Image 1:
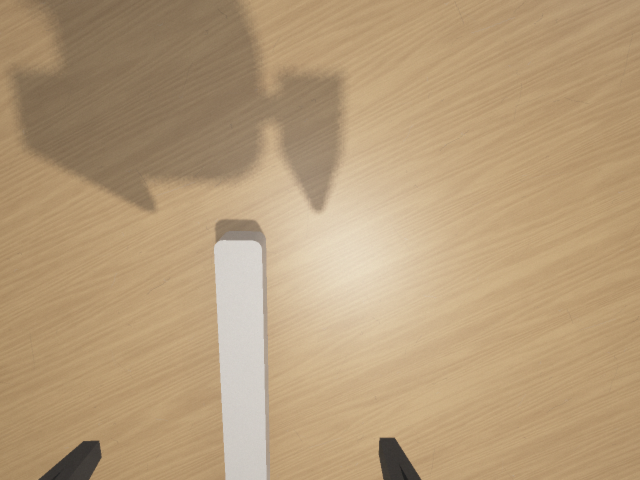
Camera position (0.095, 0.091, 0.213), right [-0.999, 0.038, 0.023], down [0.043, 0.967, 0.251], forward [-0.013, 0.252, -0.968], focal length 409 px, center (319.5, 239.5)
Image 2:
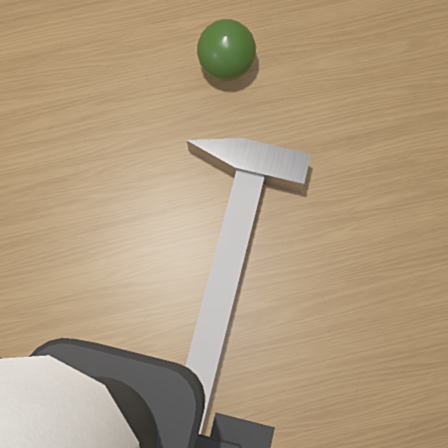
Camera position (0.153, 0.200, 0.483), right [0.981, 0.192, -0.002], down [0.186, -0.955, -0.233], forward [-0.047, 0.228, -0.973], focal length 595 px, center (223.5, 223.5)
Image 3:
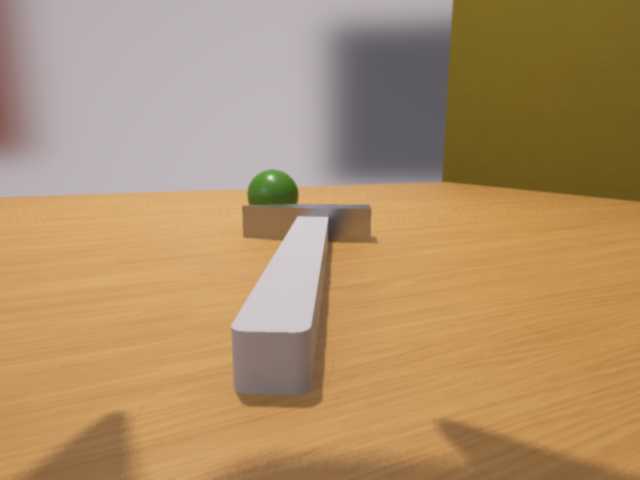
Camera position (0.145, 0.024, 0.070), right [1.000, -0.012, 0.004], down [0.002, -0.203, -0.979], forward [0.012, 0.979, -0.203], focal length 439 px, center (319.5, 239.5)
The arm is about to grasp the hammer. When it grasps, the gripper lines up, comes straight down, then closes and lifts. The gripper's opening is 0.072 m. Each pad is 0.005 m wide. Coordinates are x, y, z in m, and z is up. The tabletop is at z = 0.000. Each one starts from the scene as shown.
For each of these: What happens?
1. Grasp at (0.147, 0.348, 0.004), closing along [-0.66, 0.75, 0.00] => A finger hits the hammer on the way in.
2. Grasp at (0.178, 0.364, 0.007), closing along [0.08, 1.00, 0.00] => It's held firmly, and lifts cleanly.
